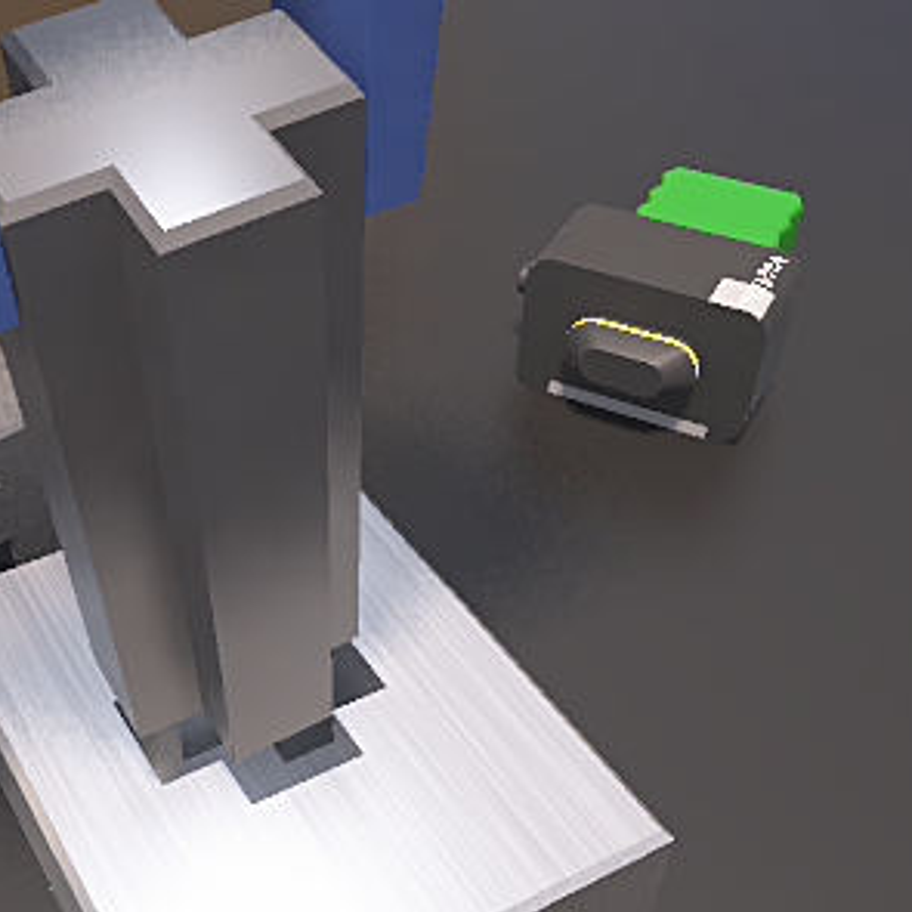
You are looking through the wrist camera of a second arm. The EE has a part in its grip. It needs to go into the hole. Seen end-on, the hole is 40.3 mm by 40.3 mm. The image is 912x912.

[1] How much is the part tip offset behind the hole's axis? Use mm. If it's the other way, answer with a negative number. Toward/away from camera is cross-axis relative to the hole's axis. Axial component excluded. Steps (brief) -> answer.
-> Bottom at (227, 652), hole at (249, 694)
Gap along the axis ≈ 15.2 mm
Pushed straight in, it lands at (235, 717)
Its miss has a component of 20.9 px toward the viewer
Scale that way ≈ 4.68 px/mm
Offset = 20.9 / 4.68 = 4.5 mm
So: -4.5
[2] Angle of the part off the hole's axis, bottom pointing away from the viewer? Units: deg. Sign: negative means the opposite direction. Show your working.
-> Bottom at (227, 652)
50 mm back along its center line: (194, 412)
If it were straight, that would be at (194, 371)
The difference has a component of 36.7 px toward the viewer
At about 5.04 px/mm, that's 36.7 / 5.04 = 7.3 mm
Its tail end leans asin(7.3 / 50) = 8° that way, so its bottom points away from the viewer
So: 8
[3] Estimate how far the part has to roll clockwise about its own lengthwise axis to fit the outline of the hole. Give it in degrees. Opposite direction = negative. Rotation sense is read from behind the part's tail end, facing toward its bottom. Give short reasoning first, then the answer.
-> Across its bottom, its midline runs from (125, 699) to (325, 607)
Matched to the hole, that would run from (125, 699) to (325, 607)
So it's rolled about 0°
So: 0
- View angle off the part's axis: 35°
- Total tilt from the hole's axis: 8°
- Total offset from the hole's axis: 5.3 mm
